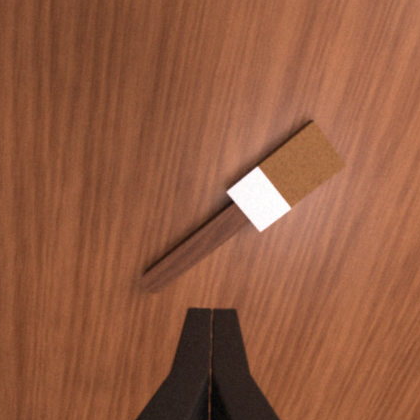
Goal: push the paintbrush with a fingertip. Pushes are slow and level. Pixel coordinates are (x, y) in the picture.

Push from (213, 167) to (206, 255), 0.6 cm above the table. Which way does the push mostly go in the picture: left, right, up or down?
down

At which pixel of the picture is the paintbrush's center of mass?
(244, 208)

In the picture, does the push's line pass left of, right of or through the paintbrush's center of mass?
Left of it

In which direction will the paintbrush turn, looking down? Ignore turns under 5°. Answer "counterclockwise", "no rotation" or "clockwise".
counterclockwise
